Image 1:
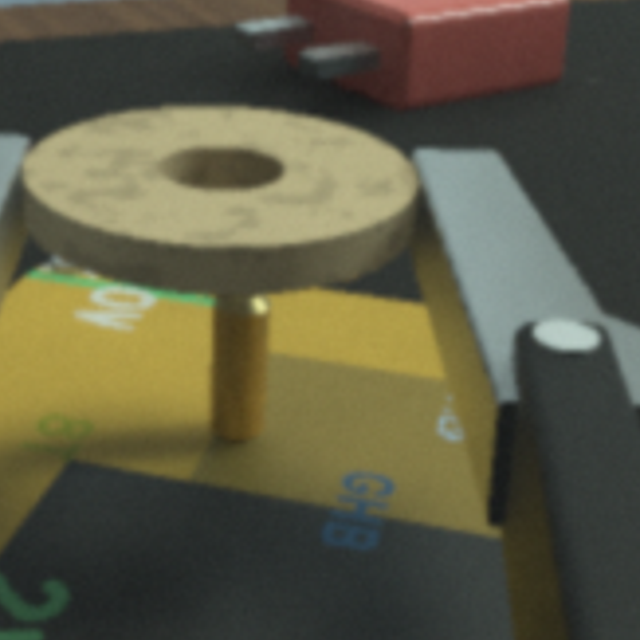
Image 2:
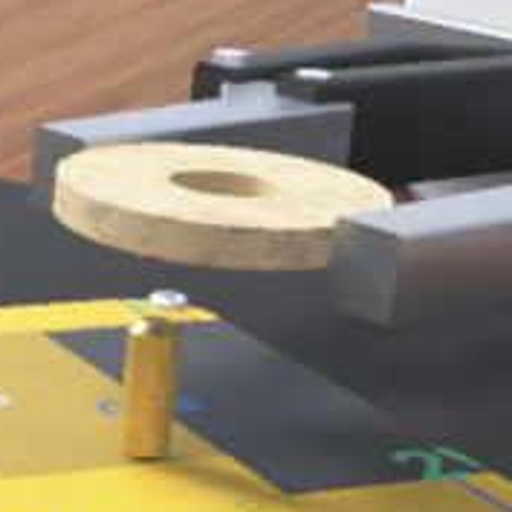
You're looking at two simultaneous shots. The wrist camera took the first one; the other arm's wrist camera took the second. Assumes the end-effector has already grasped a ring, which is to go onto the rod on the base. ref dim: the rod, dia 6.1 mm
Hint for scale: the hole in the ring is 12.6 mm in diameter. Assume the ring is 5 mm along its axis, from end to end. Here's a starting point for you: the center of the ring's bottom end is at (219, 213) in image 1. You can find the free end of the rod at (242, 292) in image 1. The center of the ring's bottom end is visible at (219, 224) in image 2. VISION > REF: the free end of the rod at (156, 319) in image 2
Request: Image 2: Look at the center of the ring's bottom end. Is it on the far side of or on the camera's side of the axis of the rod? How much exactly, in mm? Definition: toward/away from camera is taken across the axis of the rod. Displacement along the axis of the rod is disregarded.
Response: far side, 2.9 mm
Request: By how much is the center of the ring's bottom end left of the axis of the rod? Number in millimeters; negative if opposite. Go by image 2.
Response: -6.1
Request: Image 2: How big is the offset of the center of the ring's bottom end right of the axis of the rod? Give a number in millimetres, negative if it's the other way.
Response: 6.1
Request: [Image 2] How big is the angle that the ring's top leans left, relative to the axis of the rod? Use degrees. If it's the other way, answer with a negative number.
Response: 0.0
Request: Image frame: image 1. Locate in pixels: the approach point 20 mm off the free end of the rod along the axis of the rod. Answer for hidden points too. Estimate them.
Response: (249, 112)
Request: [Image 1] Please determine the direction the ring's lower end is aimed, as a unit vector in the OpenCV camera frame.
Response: [-0.04, 0.96, 0.29]
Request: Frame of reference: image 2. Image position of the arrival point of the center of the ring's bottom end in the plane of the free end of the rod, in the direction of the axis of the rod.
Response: (209, 318)
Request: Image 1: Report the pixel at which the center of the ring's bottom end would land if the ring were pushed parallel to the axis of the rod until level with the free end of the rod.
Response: (216, 317)
